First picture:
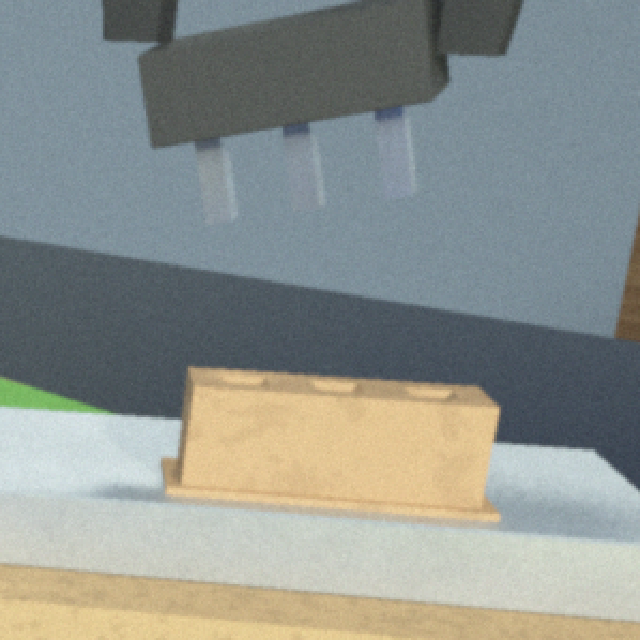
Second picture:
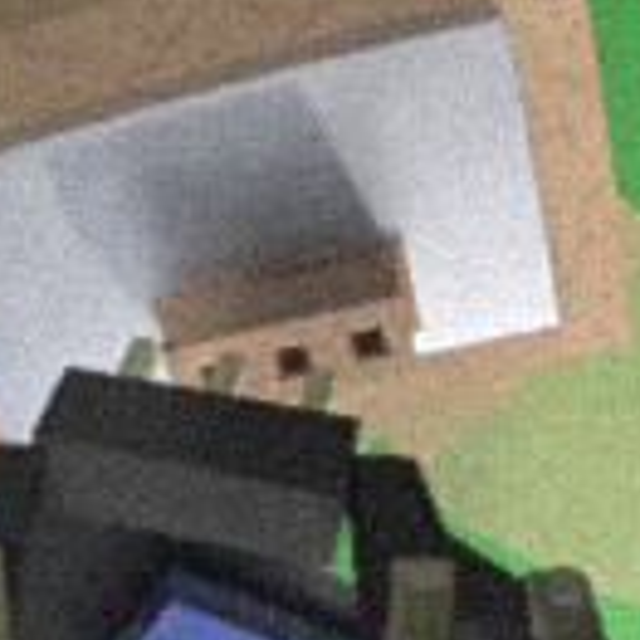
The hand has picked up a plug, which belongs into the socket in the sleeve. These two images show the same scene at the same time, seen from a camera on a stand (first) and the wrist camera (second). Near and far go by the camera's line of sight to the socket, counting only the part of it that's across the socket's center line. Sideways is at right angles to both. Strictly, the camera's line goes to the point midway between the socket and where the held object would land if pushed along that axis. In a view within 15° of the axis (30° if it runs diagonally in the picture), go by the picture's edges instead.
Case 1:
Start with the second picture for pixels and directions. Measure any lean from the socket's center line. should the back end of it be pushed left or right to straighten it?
right

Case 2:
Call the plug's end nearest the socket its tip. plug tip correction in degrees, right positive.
-14

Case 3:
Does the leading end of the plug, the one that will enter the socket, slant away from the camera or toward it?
toward

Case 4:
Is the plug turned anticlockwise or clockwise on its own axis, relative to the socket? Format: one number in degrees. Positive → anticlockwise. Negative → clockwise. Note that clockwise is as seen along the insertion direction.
-18

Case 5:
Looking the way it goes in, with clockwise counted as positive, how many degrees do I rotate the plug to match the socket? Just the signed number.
-18

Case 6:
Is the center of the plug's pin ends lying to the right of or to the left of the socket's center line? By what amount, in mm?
8.4 mm left

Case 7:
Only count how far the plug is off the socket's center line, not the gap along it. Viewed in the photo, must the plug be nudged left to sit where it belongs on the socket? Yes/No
No

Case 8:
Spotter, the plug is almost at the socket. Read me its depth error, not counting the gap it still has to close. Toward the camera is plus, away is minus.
+14.8 mm

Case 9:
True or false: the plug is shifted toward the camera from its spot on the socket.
True

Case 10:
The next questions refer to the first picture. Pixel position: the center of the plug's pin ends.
(309, 207)

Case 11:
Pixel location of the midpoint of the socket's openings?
(337, 386)

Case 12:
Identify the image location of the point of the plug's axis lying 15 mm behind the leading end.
(295, 99)

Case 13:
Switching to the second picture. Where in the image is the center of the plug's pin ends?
(233, 362)

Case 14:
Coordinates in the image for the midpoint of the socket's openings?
(292, 361)

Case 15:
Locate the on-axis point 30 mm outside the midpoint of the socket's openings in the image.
(302, 485)

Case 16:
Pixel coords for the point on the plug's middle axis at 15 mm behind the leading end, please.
(205, 440)

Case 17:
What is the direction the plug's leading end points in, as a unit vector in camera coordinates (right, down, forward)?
[0.30, -0.74, 0.60]

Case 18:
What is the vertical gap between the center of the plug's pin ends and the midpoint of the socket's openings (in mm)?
21.9

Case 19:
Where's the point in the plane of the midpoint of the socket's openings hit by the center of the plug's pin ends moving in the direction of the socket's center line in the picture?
(232, 280)

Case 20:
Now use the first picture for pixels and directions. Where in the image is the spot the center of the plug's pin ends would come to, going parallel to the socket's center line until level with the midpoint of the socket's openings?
(286, 362)

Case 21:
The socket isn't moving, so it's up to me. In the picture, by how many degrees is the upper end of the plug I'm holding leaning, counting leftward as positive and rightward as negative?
15°

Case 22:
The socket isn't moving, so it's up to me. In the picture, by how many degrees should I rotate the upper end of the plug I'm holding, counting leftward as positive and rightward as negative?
-15°

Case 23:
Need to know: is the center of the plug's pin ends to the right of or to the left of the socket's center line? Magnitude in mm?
7.0 mm left
